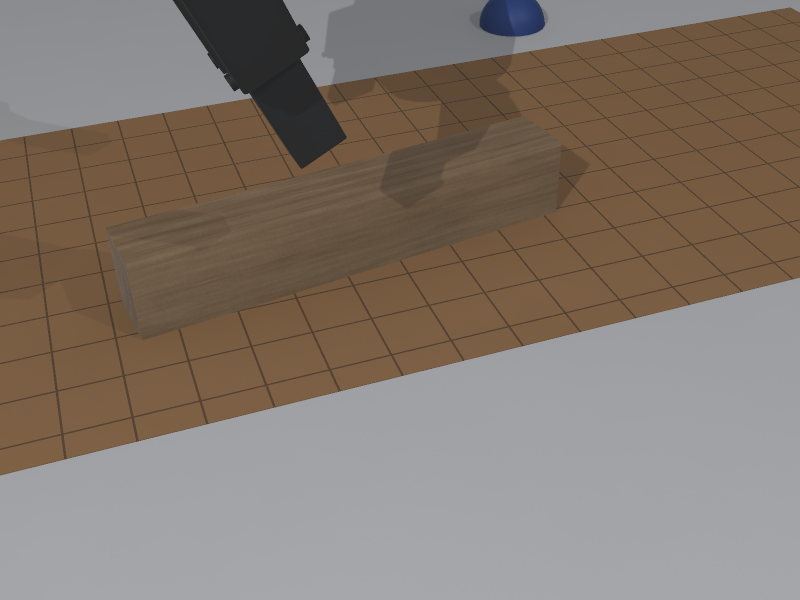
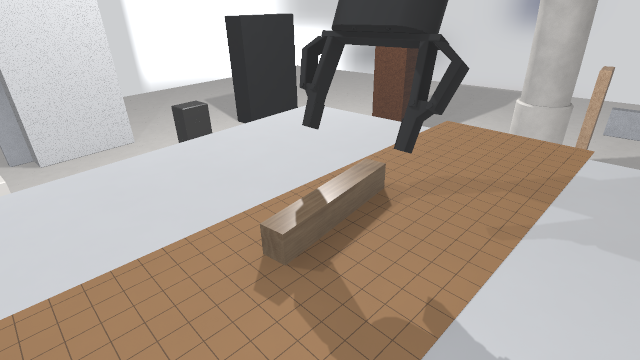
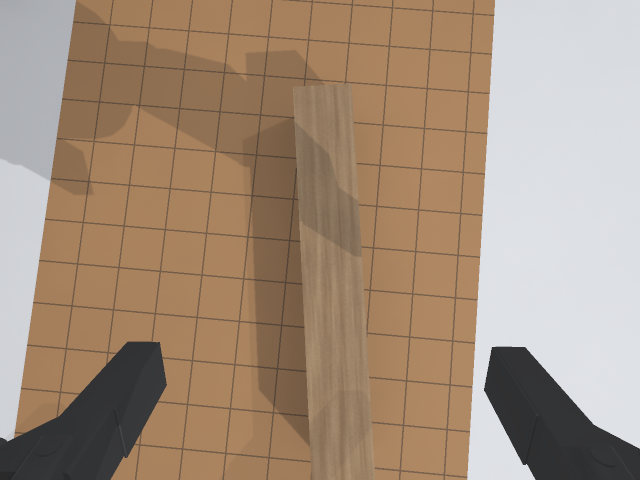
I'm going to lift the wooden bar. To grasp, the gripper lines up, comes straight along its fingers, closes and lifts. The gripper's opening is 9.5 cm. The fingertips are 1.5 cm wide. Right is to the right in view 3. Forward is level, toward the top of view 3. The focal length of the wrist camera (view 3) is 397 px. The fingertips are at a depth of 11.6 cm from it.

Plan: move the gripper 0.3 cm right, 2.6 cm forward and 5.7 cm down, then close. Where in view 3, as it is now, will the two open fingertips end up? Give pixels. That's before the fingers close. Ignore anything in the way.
(225, 274) and (440, 277)

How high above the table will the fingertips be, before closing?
1.6 cm

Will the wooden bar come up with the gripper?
Yes

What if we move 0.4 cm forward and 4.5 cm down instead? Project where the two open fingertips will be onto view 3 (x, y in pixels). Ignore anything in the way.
(208, 328) and (441, 331)

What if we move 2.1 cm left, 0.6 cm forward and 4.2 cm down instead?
(154, 323) and (391, 326)

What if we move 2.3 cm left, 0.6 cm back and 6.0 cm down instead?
(165, 345) and (380, 348)

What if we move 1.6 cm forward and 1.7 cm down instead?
(185, 305) and (465, 308)
